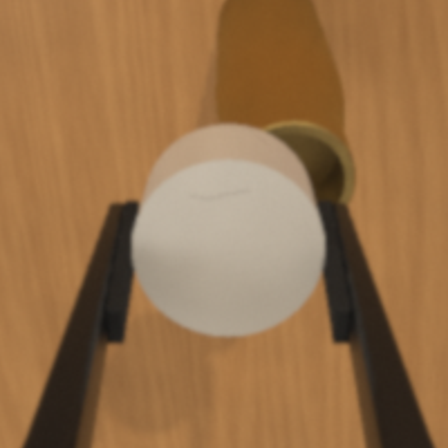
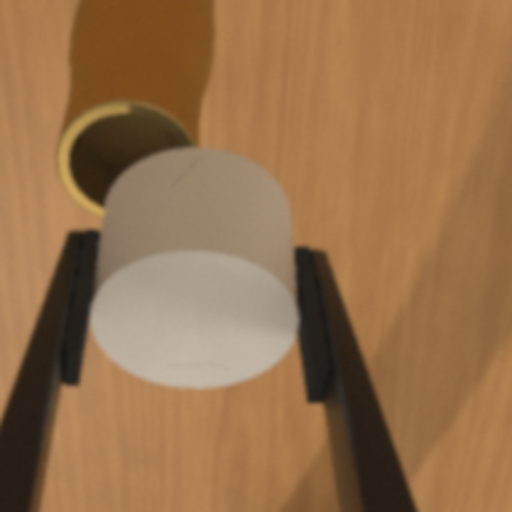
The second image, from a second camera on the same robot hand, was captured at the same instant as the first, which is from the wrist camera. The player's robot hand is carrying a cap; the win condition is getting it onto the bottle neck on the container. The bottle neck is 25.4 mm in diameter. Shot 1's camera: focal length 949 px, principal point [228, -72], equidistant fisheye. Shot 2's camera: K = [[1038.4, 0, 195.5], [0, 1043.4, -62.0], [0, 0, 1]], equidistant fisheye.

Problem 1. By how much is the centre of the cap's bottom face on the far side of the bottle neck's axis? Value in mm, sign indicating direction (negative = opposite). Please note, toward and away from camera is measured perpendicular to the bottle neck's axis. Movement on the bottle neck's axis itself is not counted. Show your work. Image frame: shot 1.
Shot 1: leading end at [228, 204], bottle neck at [292, 182]
Shot 2: leading end at [197, 219], bottle neck at [127, 165]
Let g be the gap along the axis, d the offset away from shot 1's camera, and s the offset to the right in shot 1
s ≈ -12.4 mm
In shot 1 it looks 2.4 mm out along the axis: 0.42 g + 0.91 d + 0.07 s = 2.4
In shot 2 it looks 7.5 mm out along the axis: 0.54 g - 0.84 d + 0.1 s = 7.5
Solving: g = 12.7 mm, d = -2.3 mm
=> -2.3

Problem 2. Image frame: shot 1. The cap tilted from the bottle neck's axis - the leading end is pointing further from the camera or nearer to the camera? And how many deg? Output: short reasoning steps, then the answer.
If it were straight, the cap would be seen about 26° from end-on
It's seen about 19° from end-on
Its tail end leans 26 - 19 = 7° nearer to the camera, so its leading end points further from the camera
=> 7° further

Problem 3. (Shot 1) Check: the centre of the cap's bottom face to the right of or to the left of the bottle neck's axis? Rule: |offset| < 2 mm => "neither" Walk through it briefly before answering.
Leading end at [228, 204], bottle neck at [292, 182]
Gap along the axis ≈ 12.8 mm
Pushed straight on, it lands at [228, 176]
Its miss has a component of 63.5 px to the left
Scale that way ≈ 5.12 px/mm
Offset = 63.5 / 5.12 = 12.4 mm
=> Left

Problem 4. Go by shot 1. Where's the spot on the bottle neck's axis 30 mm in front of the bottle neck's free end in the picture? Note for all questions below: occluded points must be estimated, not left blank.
[303, 255]

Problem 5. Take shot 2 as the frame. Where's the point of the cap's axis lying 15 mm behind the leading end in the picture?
[195, 284]

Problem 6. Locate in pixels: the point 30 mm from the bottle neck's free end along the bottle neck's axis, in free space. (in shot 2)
[113, 270]

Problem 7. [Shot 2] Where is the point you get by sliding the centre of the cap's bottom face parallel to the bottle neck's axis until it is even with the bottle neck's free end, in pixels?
[197, 177]
